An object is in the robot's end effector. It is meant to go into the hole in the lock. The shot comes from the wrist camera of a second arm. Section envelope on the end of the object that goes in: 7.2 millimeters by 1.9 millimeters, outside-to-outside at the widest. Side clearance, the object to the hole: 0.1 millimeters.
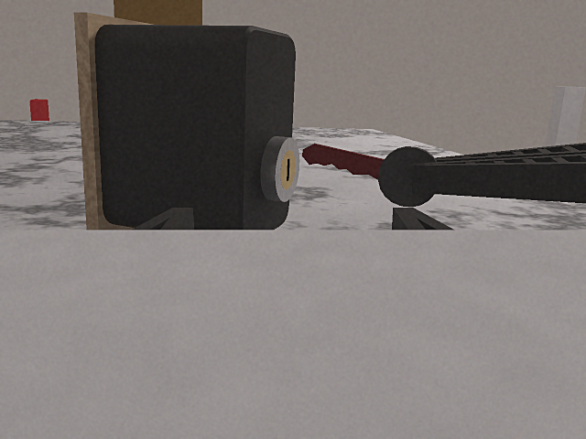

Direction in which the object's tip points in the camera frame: [-0.95, -0.25, 0.20]
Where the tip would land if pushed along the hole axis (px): (288, 150)
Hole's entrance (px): (288, 169)
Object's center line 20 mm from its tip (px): (362, 166)
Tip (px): (303, 152)

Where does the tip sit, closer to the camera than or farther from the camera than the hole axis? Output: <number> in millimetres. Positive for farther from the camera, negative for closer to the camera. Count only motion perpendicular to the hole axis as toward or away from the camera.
-1.3

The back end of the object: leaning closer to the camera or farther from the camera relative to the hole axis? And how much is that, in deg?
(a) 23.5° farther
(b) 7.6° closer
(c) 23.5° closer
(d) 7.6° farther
d

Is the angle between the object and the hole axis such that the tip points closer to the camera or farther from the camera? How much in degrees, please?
7.6° closer
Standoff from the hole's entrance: 5.1 mm

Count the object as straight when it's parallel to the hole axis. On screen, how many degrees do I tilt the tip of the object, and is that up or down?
7.2°, down

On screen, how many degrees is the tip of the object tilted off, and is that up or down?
7.2°, up
